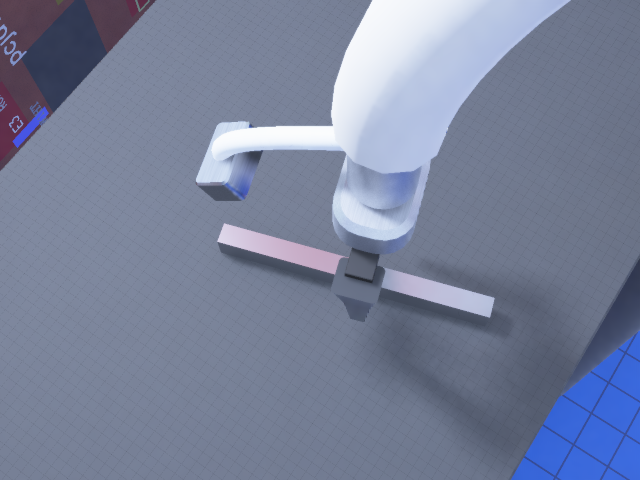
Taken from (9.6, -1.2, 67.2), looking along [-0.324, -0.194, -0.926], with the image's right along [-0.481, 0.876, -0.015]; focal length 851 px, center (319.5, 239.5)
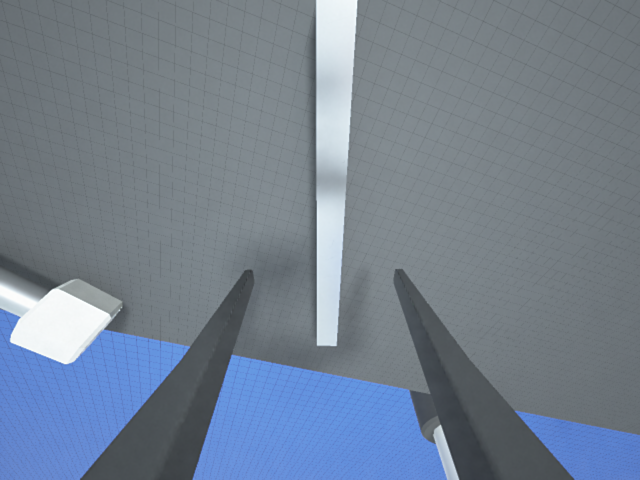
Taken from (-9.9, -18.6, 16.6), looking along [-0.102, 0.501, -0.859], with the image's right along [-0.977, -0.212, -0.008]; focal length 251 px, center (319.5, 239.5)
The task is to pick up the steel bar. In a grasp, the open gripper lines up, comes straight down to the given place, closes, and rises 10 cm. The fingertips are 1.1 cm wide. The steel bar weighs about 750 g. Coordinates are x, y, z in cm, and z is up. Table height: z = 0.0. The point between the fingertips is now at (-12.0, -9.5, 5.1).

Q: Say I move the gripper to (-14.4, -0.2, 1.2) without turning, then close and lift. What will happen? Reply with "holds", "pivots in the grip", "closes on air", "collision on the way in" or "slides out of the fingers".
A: pivots in the grip

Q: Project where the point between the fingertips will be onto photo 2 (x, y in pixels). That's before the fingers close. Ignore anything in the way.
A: (326, 332)

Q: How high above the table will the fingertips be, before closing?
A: 1.2 cm
